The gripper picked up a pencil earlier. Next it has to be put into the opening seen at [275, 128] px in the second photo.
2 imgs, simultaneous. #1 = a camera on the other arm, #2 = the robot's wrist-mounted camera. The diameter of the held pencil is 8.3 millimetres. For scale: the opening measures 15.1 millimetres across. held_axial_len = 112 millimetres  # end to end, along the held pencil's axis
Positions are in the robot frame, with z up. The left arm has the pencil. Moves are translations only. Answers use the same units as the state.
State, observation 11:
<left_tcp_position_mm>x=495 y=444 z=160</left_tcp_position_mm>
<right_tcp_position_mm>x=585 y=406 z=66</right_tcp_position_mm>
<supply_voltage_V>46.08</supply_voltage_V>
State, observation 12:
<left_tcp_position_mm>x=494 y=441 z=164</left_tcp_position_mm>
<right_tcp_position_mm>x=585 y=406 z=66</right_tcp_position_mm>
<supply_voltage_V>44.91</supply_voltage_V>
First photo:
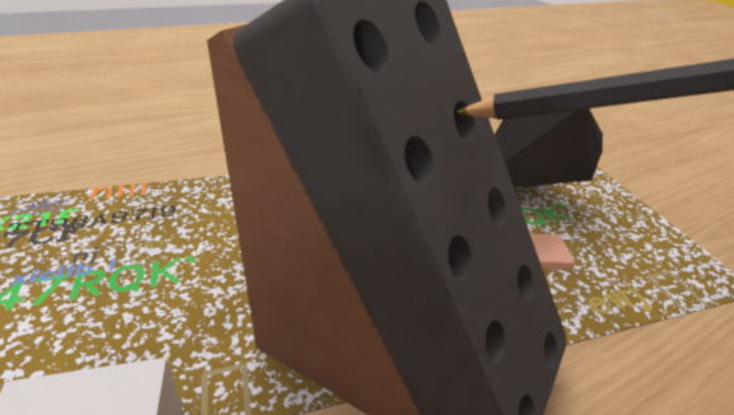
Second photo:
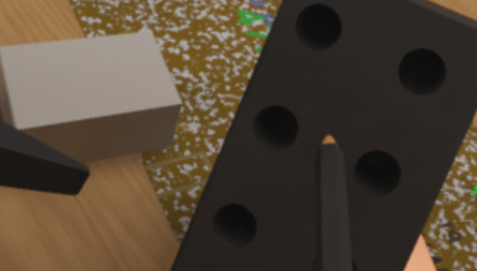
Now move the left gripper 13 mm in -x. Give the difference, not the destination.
x=-13 y=0 z=0
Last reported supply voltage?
44.91 V
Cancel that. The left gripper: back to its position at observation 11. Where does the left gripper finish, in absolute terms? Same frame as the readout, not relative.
x=495 y=444 z=160
